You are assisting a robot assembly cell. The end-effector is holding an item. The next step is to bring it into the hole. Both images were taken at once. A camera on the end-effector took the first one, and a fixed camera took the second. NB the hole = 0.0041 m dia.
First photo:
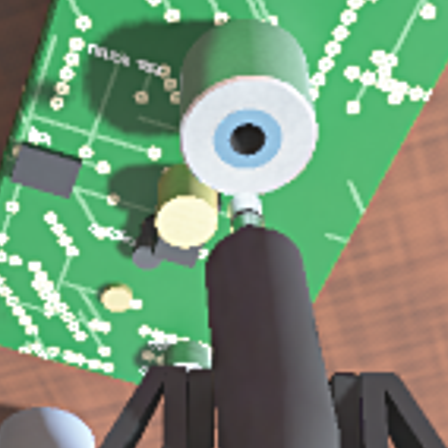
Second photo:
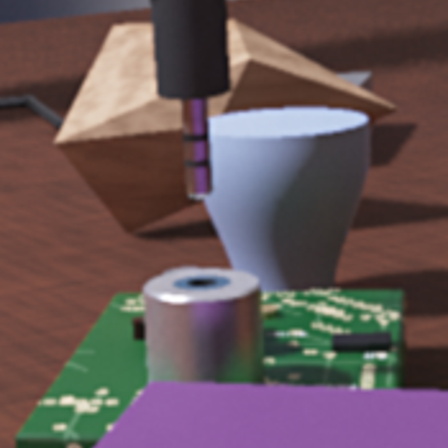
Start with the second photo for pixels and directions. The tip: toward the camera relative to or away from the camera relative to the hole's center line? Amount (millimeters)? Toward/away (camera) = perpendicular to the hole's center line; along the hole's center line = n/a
away, 1.6 mm
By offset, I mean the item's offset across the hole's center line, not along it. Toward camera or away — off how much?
1.6 mm away from the camera.
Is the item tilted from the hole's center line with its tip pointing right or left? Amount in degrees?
right, 1°
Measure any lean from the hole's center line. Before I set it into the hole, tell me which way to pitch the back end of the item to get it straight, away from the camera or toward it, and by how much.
Away from the camera by 5°
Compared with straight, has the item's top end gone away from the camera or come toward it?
Toward
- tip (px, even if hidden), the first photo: (244, 205)
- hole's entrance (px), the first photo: (247, 139)
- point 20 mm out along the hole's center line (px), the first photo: (254, 237)
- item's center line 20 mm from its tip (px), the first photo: (258, 302)
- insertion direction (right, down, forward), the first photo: [0.10, -0.65, 0.75]
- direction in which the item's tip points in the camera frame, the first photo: [0.08, -0.58, 0.81]
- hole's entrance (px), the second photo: (202, 282)
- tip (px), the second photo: (200, 195)
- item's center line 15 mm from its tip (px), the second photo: (193, 83)
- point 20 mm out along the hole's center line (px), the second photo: (194, 133)
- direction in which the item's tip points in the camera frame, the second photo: [0.09, 0.95, 0.31]
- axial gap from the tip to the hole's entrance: 11.5 mm
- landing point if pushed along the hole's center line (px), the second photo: (204, 279)
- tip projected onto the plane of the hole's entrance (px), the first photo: (241, 151)
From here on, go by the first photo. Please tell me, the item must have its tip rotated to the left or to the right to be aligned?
To the right.
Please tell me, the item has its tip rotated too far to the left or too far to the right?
Too far to the left.
